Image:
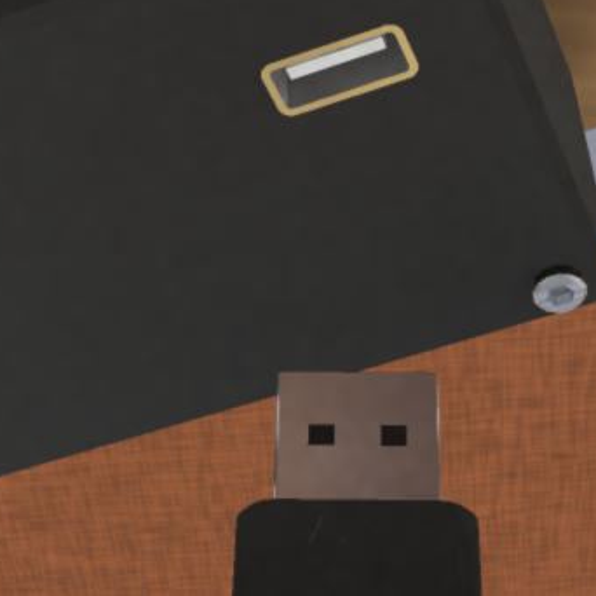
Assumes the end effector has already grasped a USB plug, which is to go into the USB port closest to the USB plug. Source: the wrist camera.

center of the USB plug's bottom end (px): (357, 386)
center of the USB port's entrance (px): (339, 70)
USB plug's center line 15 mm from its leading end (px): (356, 566)
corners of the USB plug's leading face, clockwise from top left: (277, 369), (437, 370), (435, 403), (279, 402)
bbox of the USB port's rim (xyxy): [267, 30, 411, 110]
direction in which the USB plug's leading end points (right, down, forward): [0.01, -0.74, 0.67]
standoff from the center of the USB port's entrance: 0.0394 m
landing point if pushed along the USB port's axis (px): (339, 70)
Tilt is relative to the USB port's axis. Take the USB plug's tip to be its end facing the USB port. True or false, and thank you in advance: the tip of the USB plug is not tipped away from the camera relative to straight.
True
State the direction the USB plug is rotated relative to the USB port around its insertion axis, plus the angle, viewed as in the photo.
clockwise, 21°
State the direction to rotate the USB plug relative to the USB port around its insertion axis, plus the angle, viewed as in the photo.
counterclockwise, 21°
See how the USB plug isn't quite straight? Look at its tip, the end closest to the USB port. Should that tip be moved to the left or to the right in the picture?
Left
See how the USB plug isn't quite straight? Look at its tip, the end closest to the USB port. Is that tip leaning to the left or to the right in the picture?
Right
